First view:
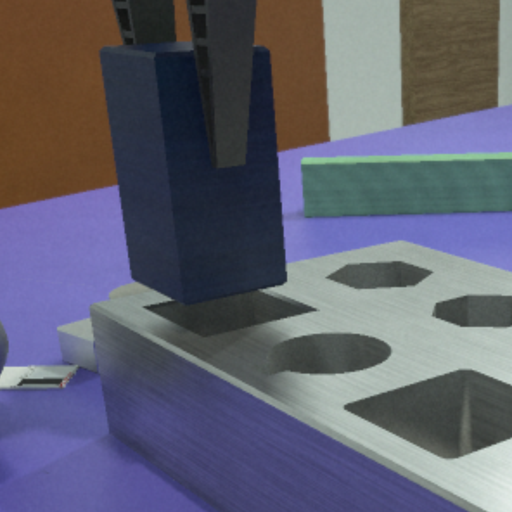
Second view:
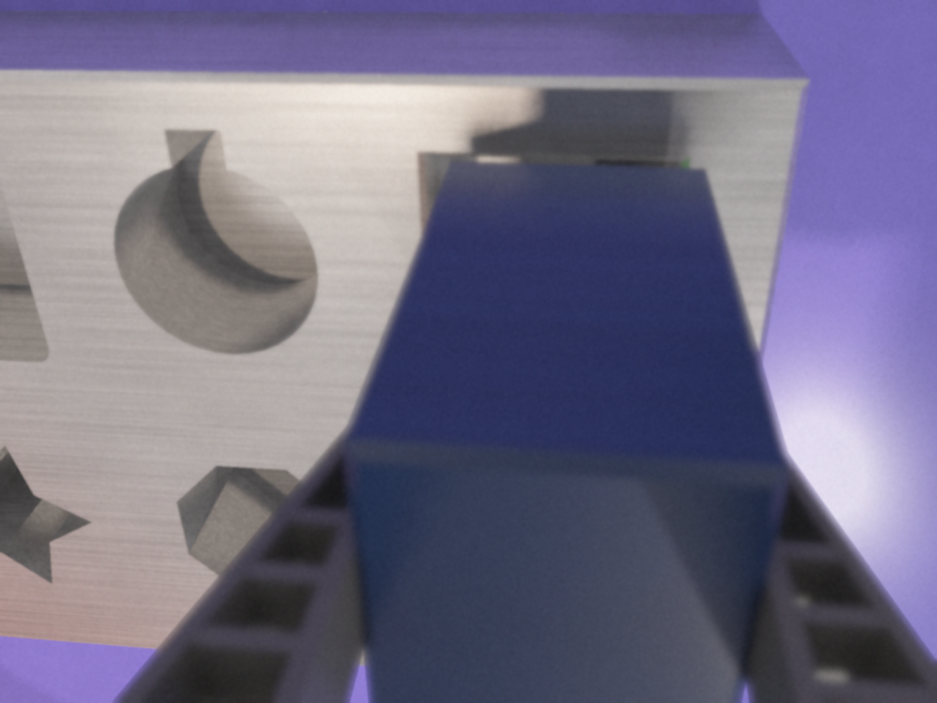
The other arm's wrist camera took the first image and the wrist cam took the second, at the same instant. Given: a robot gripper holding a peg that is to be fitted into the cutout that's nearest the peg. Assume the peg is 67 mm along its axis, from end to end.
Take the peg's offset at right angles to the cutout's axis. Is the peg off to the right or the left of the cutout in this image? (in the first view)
The left
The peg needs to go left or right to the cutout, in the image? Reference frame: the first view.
Right
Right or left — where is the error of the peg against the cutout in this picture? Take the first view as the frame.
Left
